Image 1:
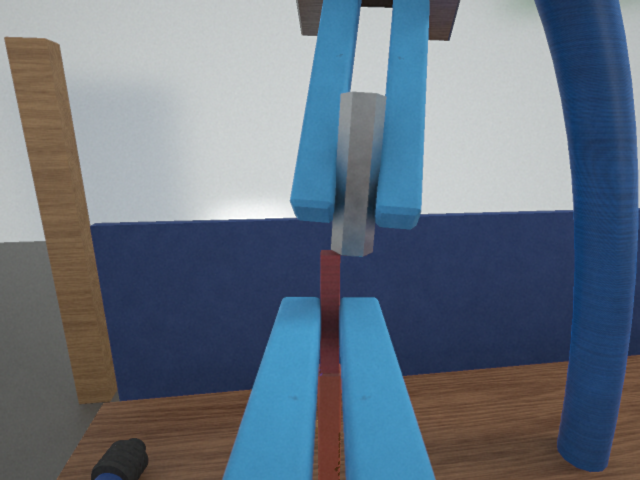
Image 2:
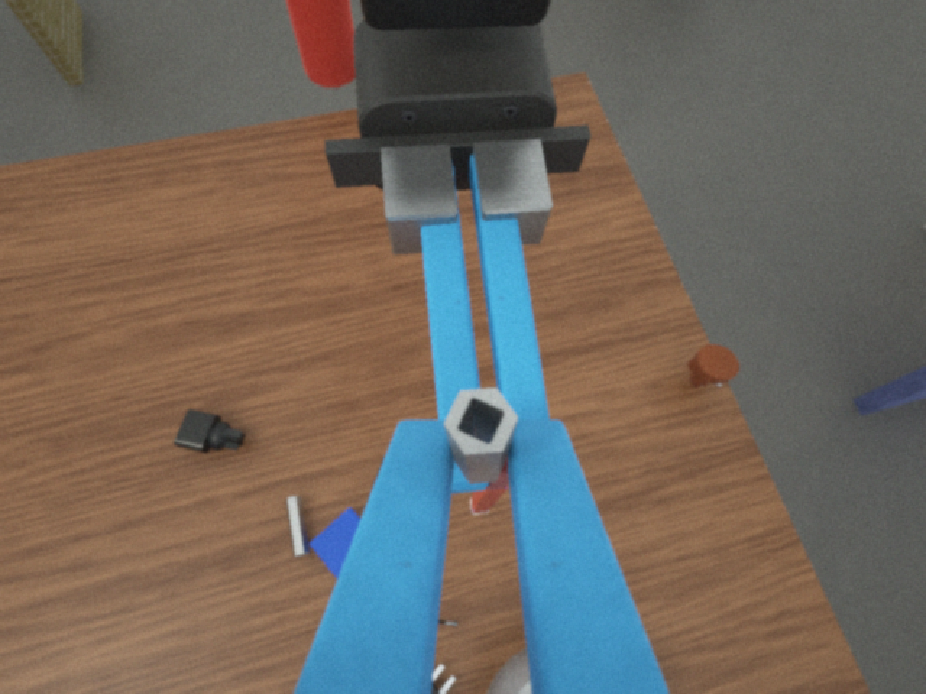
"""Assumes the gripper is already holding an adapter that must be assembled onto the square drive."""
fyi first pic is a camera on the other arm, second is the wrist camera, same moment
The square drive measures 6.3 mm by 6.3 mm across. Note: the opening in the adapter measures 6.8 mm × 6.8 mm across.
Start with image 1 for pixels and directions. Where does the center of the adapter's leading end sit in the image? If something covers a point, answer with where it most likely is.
(351, 251)
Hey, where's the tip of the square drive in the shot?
(330, 252)
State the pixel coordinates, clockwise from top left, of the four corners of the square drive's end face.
(320, 250), (339, 250), (340, 255), (320, 255)
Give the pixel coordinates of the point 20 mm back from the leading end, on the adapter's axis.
(356, 189)
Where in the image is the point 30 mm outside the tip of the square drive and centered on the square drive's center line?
(330, 158)
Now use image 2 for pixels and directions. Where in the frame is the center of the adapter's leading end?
(481, 460)
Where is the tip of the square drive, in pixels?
(507, 459)
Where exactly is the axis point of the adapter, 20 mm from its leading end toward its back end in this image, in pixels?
(481, 447)
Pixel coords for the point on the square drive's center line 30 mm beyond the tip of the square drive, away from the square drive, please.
(521, 437)
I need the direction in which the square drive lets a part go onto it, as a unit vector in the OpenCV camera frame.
[-0.06, 0.35, 0.94]
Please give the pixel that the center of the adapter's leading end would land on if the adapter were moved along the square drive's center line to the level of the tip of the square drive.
(480, 460)
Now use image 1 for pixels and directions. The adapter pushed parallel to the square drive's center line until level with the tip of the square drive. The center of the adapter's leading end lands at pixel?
(351, 253)
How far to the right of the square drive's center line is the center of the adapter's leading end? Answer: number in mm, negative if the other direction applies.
7
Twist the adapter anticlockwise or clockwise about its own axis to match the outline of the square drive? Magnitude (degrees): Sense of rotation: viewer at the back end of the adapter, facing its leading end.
32 deg anticlockwise
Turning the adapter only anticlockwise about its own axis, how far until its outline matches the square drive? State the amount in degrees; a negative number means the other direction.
32
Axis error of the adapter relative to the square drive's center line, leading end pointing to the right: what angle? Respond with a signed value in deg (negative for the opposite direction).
-3
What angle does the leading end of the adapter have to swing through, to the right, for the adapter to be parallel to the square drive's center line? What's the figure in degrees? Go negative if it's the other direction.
3
